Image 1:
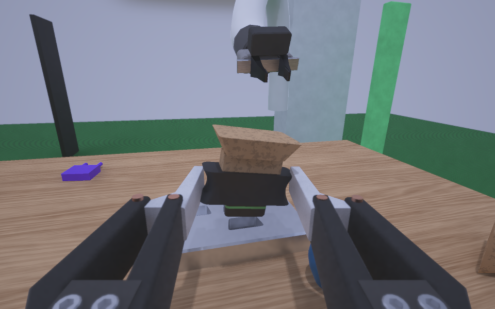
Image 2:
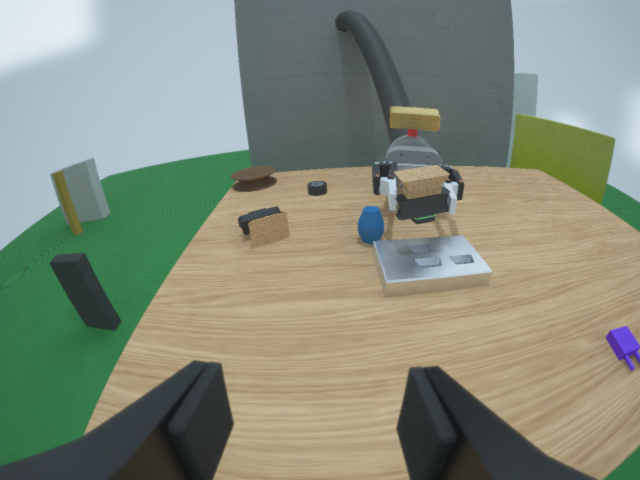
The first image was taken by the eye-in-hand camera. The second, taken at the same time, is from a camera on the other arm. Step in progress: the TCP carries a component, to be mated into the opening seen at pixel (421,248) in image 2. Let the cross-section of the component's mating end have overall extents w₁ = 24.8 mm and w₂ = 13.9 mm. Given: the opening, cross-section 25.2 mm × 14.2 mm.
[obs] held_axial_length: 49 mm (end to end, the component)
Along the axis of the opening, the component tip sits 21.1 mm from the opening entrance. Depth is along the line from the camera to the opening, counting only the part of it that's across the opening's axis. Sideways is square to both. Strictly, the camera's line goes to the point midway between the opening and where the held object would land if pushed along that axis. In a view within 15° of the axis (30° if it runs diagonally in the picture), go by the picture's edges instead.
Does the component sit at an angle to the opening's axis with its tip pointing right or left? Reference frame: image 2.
Right
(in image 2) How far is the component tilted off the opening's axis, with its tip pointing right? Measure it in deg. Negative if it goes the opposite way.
8
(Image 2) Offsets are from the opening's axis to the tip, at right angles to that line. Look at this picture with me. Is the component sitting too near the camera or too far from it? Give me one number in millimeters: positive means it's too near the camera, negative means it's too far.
-19.8 mm
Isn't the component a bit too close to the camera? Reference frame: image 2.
No
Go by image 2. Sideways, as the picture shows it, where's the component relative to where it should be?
Too far left
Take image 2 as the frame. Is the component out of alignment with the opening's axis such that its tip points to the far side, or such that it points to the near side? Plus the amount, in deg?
3 degrees to the far side
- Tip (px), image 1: (242, 211)
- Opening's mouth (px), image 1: (244, 222)
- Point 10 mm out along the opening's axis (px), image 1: (244, 209)
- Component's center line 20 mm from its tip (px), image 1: (247, 181)
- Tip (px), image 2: (423, 219)
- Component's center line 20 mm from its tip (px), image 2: (422, 201)
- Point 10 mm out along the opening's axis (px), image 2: (422, 239)
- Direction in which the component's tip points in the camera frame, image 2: [0.21, 0.84, 0.49]
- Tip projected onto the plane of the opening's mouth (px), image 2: (421, 238)
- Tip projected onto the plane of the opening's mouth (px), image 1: (242, 239)
